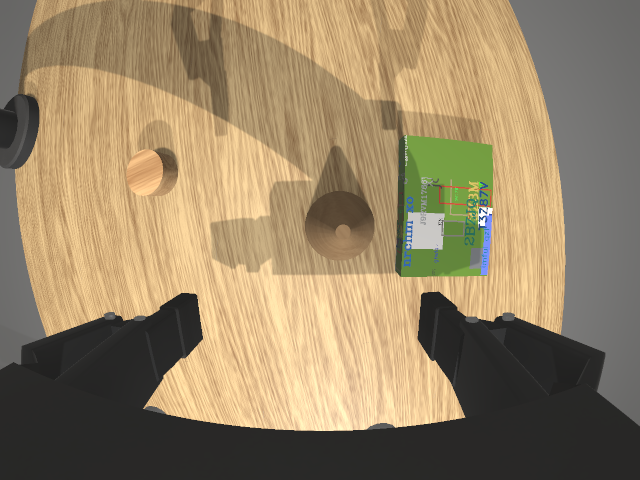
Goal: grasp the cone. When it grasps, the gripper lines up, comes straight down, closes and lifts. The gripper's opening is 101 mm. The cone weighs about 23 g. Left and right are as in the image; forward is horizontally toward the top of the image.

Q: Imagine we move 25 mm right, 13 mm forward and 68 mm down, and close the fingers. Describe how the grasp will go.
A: A finger catches its edge, and pushes it aside.

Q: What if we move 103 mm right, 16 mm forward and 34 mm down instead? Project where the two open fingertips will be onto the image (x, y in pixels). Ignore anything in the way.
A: (407, 270) and (547, 263)

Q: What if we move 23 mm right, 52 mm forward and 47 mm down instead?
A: (265, 203) and (437, 202)

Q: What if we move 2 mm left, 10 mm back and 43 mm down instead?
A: (226, 307) and (393, 307)

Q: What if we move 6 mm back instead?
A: (201, 328) and (417, 328)
